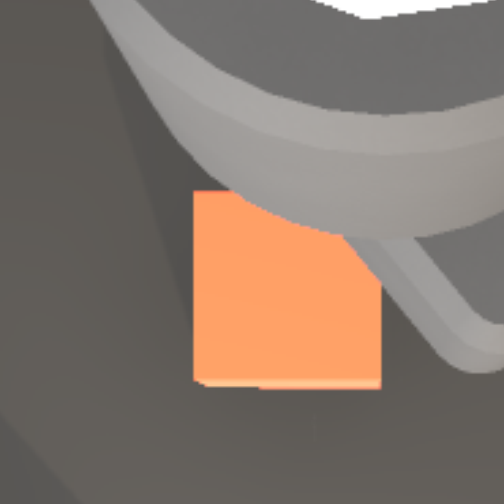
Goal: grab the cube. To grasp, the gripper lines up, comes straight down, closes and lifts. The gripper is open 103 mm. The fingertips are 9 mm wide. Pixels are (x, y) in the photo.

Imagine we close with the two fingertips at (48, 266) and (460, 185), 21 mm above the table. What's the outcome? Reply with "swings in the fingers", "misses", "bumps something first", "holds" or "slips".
holds
